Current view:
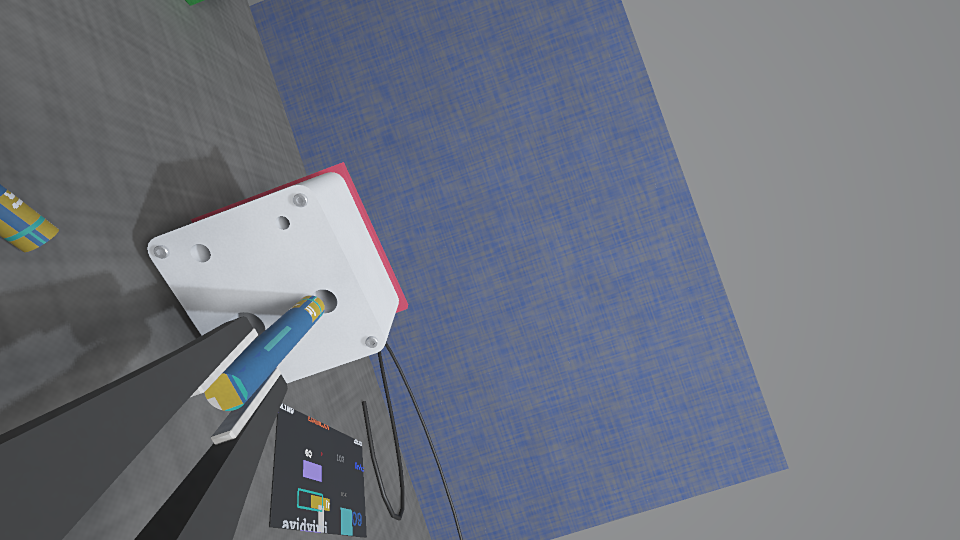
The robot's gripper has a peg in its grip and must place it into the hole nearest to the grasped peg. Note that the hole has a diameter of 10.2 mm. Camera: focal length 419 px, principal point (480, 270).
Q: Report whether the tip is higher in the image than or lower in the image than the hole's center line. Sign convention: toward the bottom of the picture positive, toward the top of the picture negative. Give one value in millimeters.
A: 1.6
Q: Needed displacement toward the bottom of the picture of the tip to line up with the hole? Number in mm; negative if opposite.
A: -1.6
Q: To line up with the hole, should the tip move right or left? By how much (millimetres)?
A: right, 4.4 mm
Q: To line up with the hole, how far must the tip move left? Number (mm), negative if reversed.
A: -4.4
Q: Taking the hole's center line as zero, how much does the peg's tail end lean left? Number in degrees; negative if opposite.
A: -1
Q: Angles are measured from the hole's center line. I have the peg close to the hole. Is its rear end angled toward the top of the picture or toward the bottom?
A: Top
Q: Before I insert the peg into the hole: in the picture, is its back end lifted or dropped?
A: Lifted
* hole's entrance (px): (324, 301)
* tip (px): (311, 307)
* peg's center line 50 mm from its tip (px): (251, 367)
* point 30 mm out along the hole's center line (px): (296, 338)
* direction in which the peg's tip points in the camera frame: [-0.06, -0.24, 0.97]
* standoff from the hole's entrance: 2.0 mm
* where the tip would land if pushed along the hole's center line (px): (313, 305)
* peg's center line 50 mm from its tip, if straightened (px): (251, 383)
